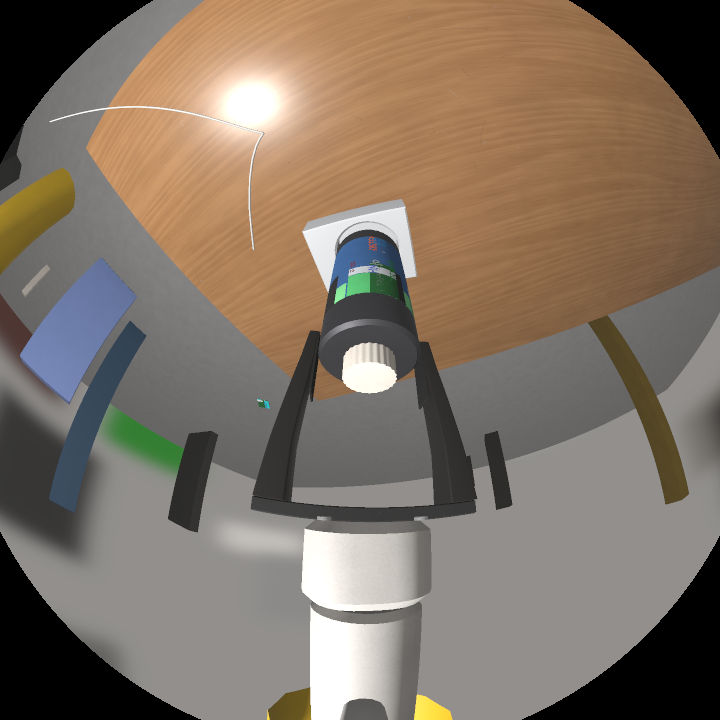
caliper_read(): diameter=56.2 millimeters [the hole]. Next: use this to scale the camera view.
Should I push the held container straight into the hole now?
Yes. It's lined up and straight, so guide it straight in.

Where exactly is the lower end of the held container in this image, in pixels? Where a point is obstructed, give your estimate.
[368, 257]

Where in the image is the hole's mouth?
[368, 252]

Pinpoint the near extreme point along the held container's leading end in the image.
[367, 230]

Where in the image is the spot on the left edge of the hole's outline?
[337, 253]

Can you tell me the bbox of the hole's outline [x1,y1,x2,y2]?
[337, 223, 399, 277]

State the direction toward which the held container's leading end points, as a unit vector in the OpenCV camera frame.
[0.01, -0.75, 0.67]

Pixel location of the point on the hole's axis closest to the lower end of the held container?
[368, 257]

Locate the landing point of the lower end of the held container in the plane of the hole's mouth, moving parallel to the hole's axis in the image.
[367, 252]
